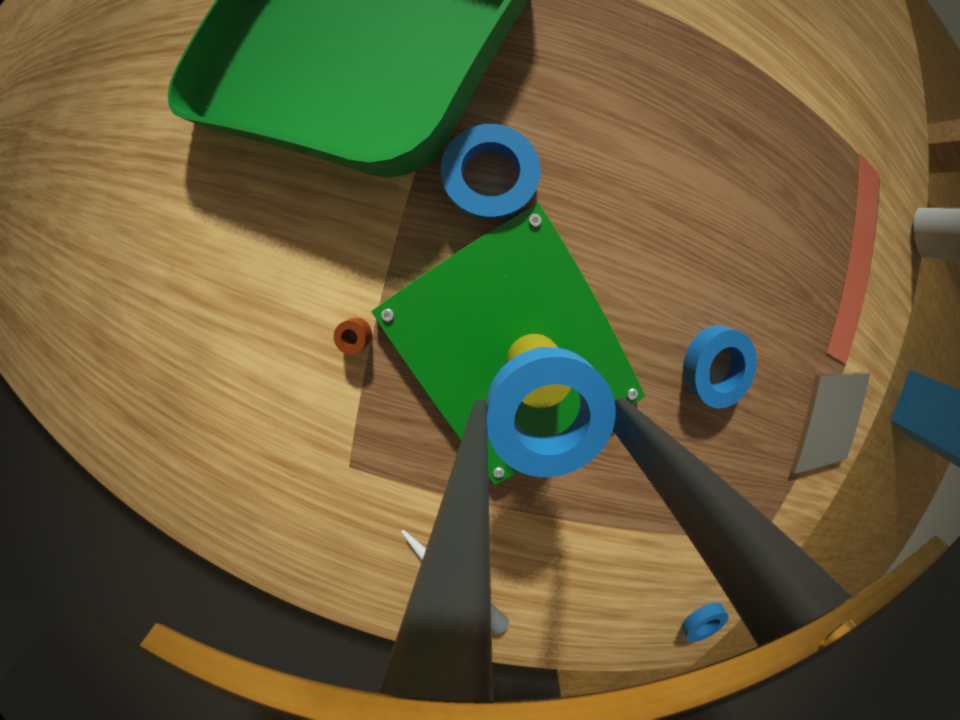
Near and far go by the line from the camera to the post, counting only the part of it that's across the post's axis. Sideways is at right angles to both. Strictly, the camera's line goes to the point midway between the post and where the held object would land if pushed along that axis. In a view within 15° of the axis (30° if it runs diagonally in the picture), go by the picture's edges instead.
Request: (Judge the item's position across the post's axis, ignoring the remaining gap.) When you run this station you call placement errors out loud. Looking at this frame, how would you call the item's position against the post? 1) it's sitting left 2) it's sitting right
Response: 1
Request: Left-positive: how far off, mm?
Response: 2.9 mm
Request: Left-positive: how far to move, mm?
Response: -2.9 mm
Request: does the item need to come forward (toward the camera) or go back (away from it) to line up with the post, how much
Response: forward, 4.5 mm
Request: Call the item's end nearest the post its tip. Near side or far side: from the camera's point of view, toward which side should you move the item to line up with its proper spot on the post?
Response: Near side
